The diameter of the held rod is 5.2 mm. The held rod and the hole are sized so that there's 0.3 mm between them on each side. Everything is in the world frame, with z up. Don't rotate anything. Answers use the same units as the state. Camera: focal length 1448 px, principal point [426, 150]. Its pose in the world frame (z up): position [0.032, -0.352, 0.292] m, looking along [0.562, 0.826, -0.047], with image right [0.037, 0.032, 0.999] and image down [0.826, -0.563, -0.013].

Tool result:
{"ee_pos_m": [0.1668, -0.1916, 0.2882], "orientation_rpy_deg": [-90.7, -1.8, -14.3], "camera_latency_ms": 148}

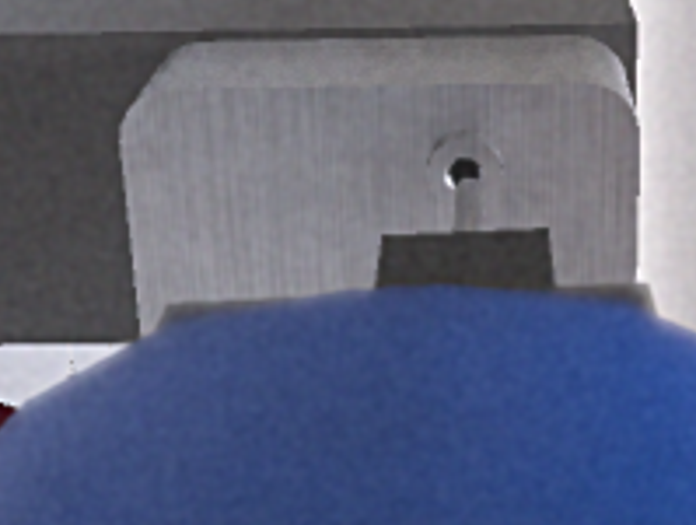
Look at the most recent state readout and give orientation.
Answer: [-90.7, -1.8, -14.3]

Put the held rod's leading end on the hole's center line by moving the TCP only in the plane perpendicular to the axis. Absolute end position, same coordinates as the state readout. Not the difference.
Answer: [0.1665, -0.1915, 0.2871]
